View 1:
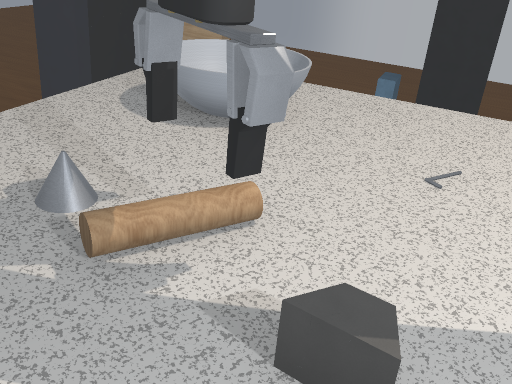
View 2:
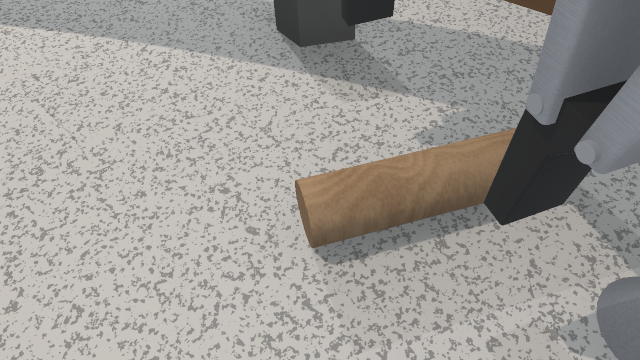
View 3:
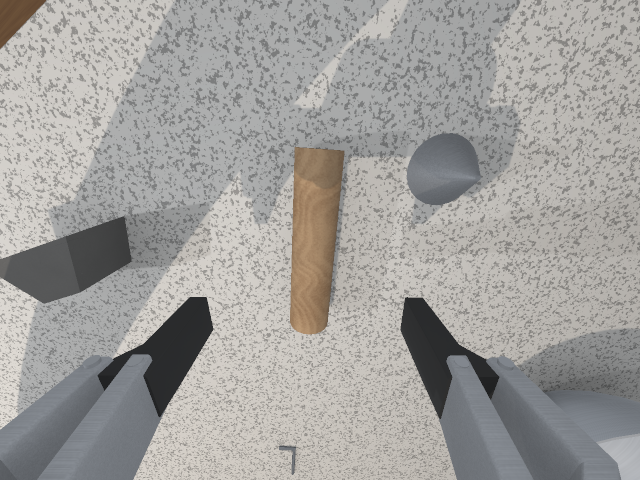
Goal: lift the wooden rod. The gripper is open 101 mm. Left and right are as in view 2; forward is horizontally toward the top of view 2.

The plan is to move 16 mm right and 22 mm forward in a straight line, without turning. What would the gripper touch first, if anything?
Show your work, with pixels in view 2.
Path of the gripper's tip: [429, 90] to [460, 54]
Height above the table: 71 mm to 71 mm
Nothing is in the way.
Answer: Nothing
